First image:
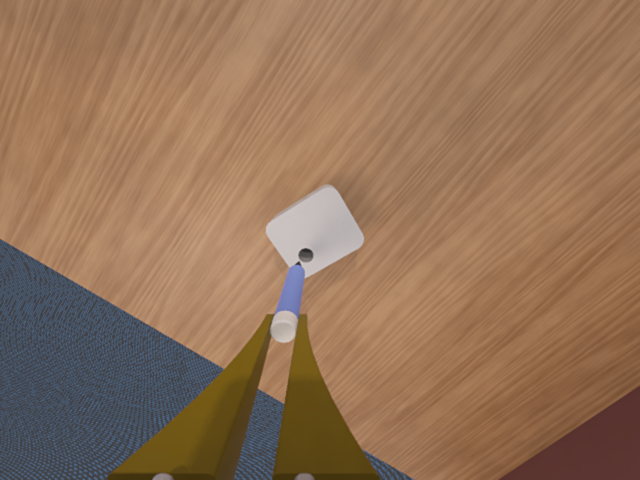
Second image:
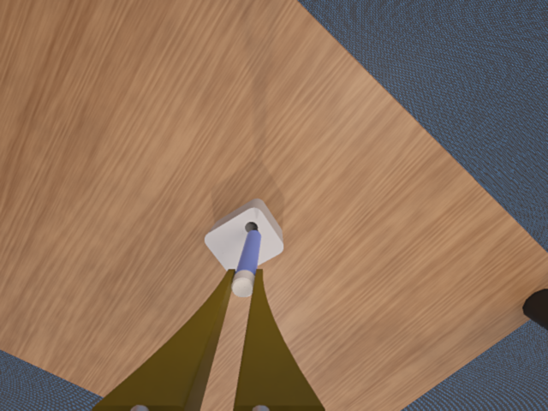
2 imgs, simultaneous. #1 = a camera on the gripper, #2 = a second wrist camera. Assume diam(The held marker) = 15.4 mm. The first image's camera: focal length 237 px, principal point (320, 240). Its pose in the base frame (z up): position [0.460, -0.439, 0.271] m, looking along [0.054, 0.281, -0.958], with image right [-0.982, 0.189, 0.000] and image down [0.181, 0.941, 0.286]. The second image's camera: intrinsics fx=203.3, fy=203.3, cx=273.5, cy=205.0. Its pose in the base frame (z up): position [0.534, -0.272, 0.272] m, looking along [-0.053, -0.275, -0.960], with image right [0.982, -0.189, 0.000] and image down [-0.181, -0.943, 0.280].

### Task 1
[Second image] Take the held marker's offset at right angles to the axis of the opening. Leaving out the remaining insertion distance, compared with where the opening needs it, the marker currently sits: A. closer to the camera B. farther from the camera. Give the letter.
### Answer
A

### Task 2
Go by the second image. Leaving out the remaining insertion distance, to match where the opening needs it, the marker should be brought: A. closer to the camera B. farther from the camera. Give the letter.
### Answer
B

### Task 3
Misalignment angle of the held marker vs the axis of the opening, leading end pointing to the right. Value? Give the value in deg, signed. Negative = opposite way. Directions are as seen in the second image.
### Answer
0

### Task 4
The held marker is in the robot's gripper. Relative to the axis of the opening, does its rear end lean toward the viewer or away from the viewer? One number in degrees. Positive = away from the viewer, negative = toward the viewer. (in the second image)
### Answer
0

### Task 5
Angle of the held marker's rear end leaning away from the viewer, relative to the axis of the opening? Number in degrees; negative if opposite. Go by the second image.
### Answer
0
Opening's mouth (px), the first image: (305, 255)
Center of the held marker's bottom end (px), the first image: (299, 261)
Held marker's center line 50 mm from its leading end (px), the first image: (293, 285)
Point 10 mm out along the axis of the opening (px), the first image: (305, 259)
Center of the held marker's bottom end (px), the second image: (256, 227)
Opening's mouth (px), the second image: (251, 227)
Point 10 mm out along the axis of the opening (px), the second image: (250, 231)
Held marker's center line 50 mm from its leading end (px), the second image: (251, 247)

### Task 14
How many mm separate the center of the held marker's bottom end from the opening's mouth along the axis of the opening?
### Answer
Hard to tell from this far: about 0 to 19 mm. A closer look would help.
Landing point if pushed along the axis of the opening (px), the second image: (256, 224)
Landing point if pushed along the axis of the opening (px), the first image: (299, 258)

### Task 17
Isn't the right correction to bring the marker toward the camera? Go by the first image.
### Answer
Yes

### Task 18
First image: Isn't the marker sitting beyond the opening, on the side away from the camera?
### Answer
Yes
